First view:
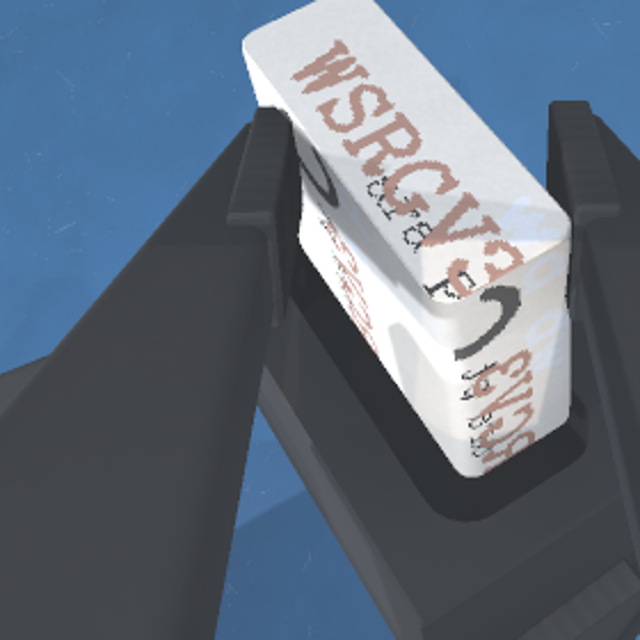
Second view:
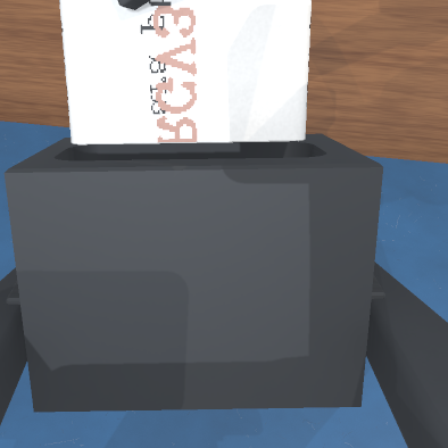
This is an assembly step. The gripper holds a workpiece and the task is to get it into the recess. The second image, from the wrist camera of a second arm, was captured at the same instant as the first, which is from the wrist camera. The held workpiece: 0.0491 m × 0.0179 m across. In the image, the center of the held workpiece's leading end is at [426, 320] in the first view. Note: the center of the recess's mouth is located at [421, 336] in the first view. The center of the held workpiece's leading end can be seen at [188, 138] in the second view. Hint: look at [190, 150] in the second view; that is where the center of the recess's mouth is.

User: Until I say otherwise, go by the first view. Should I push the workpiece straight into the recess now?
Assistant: Yes. It's lined up and straight, so slide it straight in.

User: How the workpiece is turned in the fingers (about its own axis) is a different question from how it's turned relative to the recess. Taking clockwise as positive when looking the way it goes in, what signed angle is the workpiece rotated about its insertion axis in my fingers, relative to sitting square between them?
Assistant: -31°

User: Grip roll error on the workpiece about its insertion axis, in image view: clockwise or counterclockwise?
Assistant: counterclockwise

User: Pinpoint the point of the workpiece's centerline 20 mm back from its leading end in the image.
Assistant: [413, 240]

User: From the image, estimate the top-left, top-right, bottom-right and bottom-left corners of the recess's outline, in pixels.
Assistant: [258, 247], [397, 173], [611, 438], [451, 541]

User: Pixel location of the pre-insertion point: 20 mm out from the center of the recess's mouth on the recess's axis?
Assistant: [407, 258]

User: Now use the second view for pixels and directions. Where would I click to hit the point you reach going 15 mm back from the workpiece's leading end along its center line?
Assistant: [187, 66]

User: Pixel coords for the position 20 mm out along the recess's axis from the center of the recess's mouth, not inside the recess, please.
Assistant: [188, 53]

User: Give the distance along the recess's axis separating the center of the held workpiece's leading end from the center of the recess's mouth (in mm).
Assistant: 2.5 mm

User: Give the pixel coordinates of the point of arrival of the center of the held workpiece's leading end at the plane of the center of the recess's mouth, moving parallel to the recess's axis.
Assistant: [188, 149]

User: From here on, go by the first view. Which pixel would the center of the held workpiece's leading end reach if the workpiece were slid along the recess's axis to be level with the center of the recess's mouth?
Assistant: [428, 329]

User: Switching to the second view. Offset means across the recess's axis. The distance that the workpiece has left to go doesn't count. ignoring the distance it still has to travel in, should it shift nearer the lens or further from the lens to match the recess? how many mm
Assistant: nearer the lens, 1.4 mm

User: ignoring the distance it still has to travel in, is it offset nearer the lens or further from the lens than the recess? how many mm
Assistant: further from the lens, 1.4 mm
